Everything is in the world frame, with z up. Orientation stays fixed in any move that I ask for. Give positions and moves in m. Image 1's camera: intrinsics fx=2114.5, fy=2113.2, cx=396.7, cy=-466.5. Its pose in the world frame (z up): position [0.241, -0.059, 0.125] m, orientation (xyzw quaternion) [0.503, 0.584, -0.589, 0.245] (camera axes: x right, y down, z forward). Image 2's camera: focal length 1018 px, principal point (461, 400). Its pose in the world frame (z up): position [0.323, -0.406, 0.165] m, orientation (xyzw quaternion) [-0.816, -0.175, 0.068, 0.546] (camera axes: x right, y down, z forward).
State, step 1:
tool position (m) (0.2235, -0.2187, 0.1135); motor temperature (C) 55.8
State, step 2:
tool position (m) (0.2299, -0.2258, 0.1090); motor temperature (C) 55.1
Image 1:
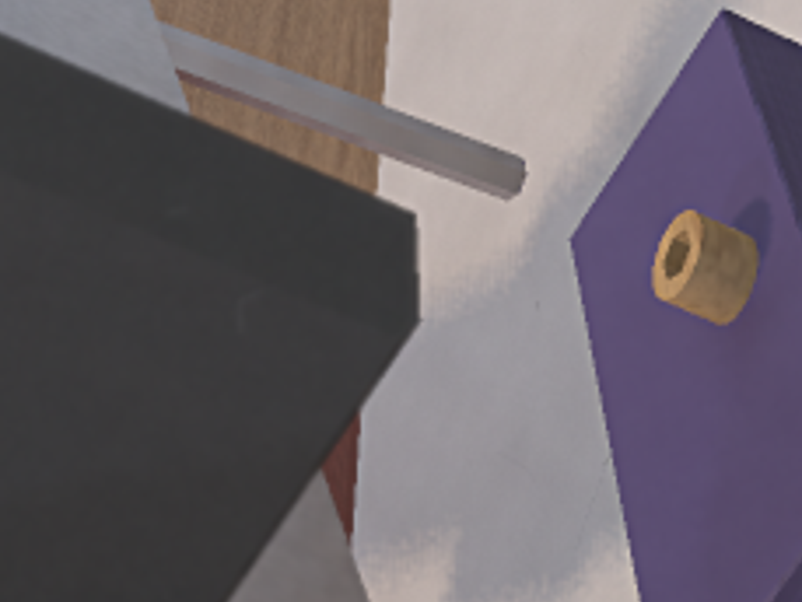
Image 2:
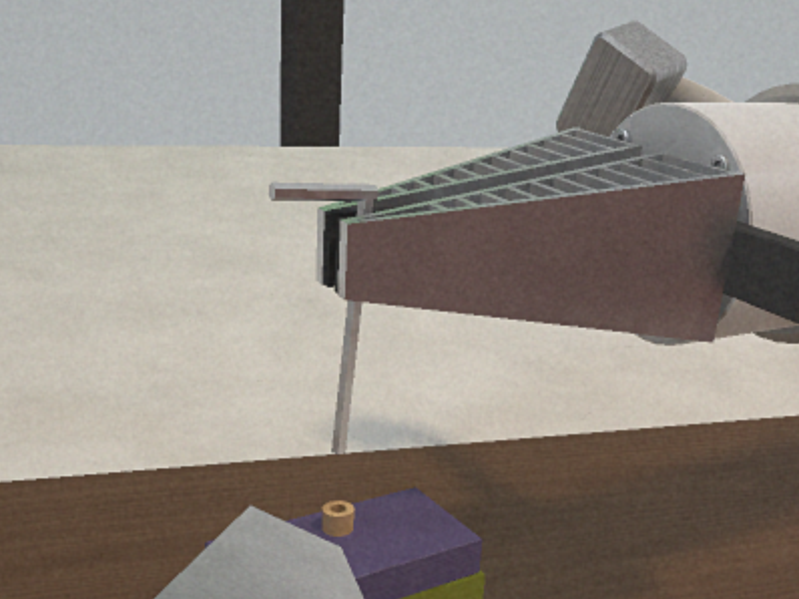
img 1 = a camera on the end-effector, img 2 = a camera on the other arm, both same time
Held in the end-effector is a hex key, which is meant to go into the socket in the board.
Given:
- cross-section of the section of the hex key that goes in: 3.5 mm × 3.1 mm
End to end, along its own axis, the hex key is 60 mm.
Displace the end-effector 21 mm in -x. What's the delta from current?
(-0.0210, 0.0000, 0.0000)
